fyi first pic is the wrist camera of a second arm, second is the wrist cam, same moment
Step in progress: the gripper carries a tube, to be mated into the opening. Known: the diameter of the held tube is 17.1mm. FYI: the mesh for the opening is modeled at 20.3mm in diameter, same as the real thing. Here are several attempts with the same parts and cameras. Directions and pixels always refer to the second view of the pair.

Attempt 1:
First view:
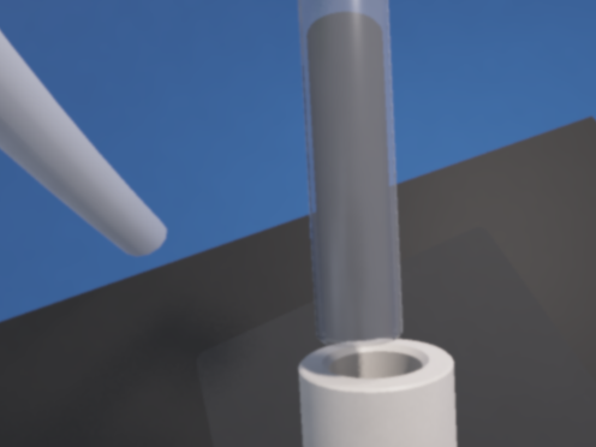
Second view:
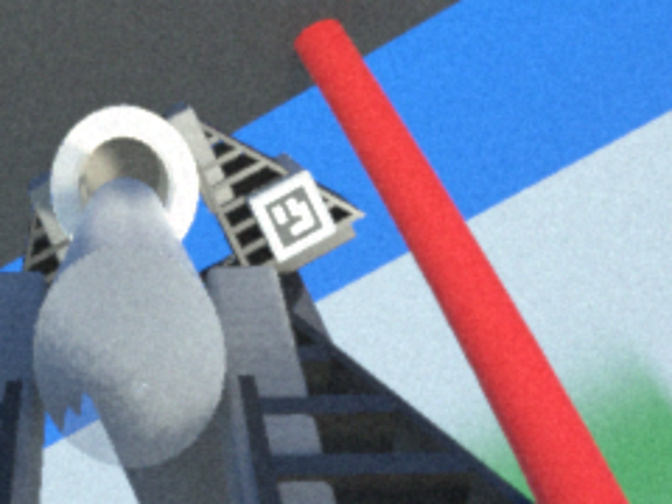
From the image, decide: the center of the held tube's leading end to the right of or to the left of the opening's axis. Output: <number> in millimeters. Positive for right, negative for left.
0
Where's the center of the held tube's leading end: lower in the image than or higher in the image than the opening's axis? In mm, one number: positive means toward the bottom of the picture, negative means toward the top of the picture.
7

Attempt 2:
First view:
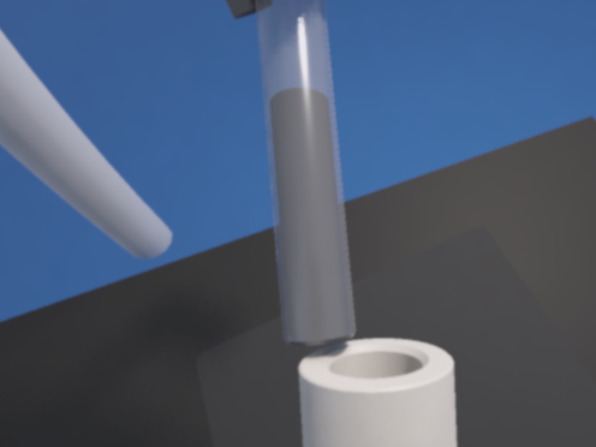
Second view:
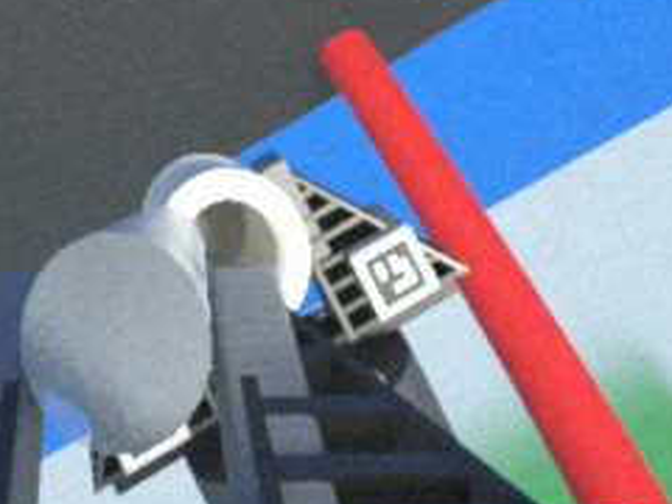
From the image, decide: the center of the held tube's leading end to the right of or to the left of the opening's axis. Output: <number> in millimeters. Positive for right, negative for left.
-15
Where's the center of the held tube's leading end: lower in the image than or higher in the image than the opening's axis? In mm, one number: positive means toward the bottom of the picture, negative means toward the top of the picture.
-1

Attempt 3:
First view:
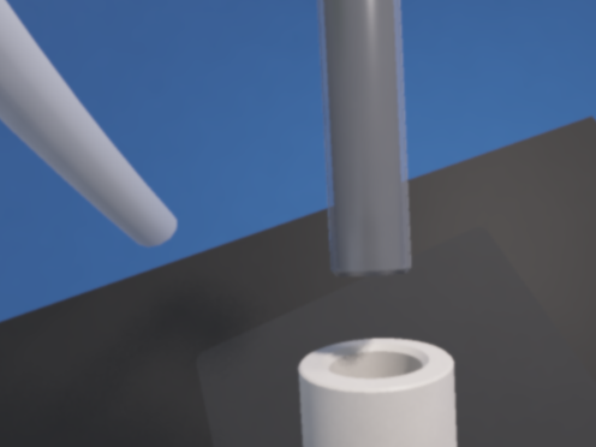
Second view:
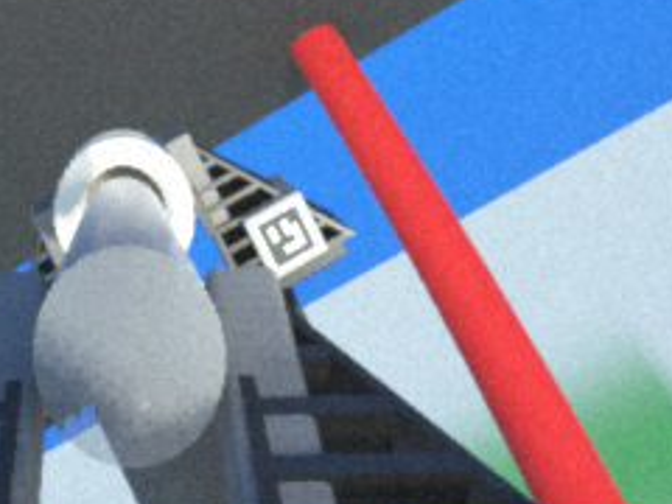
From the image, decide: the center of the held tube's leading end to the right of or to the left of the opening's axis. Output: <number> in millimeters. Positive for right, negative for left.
0
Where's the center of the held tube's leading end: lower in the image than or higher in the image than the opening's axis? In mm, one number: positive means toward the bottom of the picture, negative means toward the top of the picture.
0

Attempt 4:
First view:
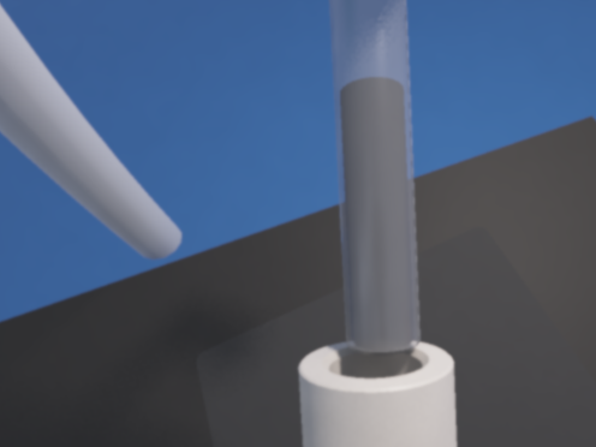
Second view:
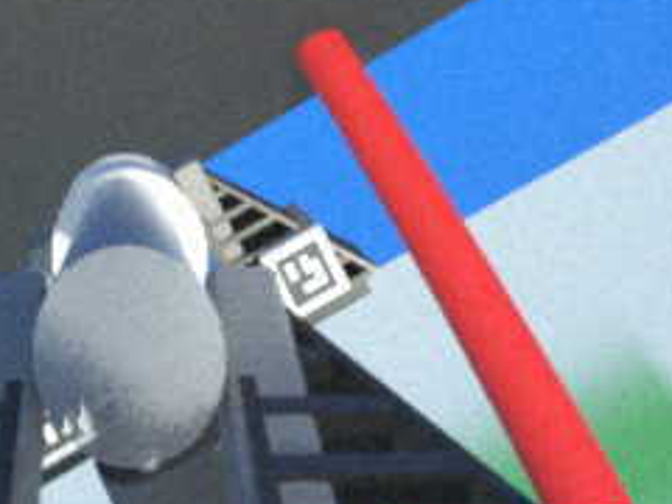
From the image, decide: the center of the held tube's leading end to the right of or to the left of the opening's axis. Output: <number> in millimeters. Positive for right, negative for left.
-1
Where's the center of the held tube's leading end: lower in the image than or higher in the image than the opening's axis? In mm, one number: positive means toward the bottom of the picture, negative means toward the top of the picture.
-6
